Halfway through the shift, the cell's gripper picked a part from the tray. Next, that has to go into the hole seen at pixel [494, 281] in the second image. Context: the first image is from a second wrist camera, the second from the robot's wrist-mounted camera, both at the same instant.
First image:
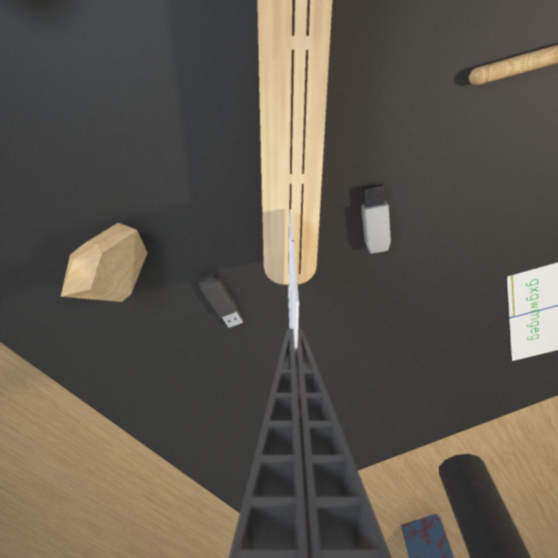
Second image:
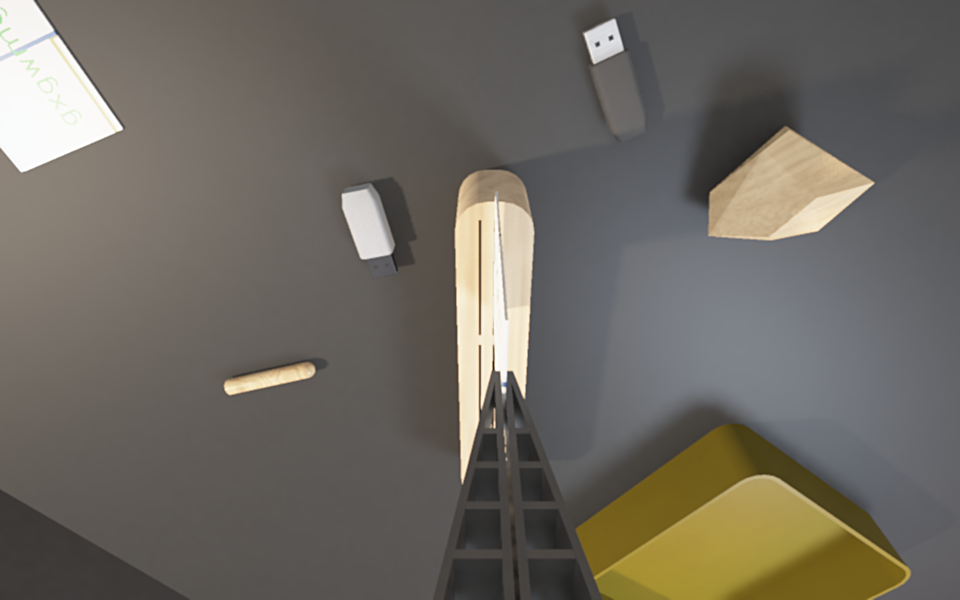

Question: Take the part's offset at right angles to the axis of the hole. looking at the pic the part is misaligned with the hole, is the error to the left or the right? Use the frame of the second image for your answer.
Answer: to the right
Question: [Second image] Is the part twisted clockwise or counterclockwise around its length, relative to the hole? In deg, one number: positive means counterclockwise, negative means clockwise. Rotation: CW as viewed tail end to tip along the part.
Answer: 0
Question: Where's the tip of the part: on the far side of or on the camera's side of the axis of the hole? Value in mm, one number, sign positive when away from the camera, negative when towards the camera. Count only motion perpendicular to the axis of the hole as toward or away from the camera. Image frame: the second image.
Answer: -12.5
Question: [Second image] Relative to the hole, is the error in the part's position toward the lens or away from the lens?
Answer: Toward the lens
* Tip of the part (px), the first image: (289, 254)
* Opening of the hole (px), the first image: (289, 232)
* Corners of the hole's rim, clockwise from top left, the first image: (289, 185), (291, 185), (290, 272), (288, 272)
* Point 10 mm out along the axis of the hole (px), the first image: (290, 239)
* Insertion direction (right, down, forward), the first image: [0.00, -0.52, 0.85]
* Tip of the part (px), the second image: (495, 257)
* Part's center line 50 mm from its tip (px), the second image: (499, 328)
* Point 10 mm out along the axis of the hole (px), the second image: (495, 293)
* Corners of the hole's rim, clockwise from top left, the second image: (494, 222), (497, 222), (495, 333), (492, 333)
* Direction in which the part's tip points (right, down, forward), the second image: [0.00, -0.52, 0.85]
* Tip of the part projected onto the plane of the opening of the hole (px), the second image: (495, 253)
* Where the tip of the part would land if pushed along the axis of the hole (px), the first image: (289, 252)
